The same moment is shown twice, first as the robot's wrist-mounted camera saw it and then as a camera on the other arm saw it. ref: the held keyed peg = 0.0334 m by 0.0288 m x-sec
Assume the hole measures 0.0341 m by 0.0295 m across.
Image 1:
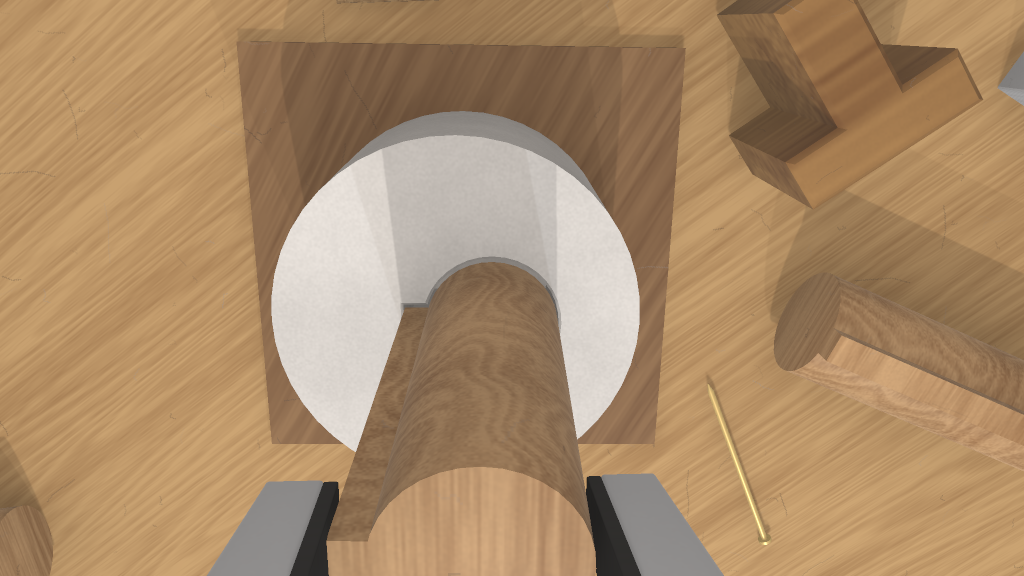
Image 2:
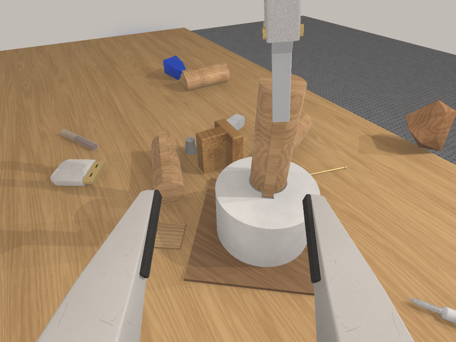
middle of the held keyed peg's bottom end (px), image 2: (268, 180)

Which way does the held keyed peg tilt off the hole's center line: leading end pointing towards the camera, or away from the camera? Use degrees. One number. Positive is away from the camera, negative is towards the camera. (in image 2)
+1
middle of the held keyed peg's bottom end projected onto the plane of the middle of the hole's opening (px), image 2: (267, 180)
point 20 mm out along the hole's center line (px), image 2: (270, 160)
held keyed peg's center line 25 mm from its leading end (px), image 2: (271, 155)
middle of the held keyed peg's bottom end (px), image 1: (491, 324)
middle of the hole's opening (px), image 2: (267, 180)

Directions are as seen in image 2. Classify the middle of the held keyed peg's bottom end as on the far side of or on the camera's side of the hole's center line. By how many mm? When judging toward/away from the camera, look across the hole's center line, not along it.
0.0 mm
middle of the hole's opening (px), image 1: (491, 323)
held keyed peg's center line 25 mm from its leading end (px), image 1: (489, 372)
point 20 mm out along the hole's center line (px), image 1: (492, 359)
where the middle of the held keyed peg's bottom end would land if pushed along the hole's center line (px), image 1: (491, 323)
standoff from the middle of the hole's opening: 0.6 mm

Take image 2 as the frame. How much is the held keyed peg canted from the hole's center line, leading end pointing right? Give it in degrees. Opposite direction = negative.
-1
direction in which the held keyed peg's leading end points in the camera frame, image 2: [-0.02, 0.76, 0.65]

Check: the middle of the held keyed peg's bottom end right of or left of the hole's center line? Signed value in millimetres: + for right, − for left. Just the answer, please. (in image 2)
0.0

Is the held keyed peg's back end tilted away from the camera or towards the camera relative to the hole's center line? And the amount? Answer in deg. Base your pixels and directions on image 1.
1° away
